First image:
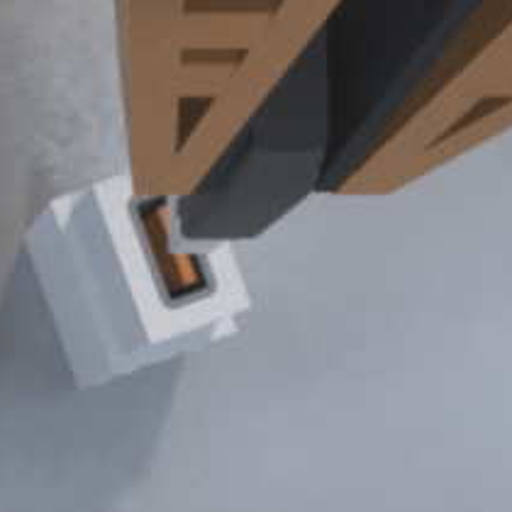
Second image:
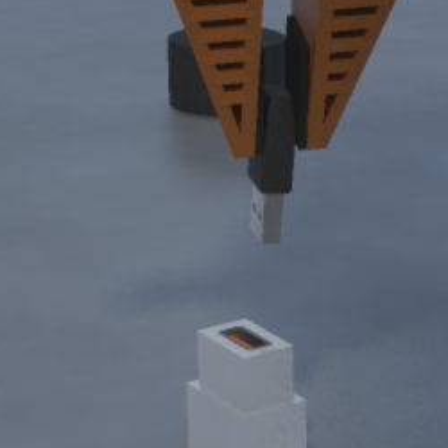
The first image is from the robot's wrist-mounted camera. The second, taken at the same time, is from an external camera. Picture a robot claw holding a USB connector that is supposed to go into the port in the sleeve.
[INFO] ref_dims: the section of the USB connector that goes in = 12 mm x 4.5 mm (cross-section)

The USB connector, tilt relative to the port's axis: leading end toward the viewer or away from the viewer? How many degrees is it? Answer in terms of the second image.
0 degrees

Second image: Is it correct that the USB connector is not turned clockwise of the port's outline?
No

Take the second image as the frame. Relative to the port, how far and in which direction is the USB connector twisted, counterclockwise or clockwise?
It's twisted 20° clockwise.

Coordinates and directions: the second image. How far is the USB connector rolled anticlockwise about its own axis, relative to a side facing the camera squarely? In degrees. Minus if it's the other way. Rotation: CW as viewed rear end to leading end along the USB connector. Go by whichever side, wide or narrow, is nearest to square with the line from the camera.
+14

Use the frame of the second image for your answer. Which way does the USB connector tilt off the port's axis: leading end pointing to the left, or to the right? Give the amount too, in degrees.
left, 5 degrees

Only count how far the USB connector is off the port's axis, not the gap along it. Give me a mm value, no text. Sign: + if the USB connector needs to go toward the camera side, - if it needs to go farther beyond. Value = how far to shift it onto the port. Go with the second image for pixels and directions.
0.6

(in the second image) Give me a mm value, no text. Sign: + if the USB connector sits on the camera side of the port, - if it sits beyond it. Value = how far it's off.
-0.6

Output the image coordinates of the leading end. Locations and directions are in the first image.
(190, 193)

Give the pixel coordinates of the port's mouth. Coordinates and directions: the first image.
(171, 245)

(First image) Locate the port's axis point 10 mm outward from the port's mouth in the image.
(197, 227)

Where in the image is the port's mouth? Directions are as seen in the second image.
(244, 338)

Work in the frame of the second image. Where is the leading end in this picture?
(265, 236)

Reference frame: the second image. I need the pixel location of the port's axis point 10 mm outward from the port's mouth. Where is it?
(244, 296)

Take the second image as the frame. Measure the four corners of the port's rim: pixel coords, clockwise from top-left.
(221, 332), (239, 327), (268, 344), (250, 349)

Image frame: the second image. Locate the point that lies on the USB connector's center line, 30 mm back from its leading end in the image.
(274, 105)

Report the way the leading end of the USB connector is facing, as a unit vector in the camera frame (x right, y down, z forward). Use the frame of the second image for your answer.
[-0.11, 0.96, 0.27]

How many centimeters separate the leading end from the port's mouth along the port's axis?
2.40 cm

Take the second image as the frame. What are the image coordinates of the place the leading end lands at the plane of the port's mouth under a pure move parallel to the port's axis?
(266, 336)

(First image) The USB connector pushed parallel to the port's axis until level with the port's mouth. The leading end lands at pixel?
(130, 242)

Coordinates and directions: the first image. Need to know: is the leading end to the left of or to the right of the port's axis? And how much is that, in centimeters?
left, 0.49 cm
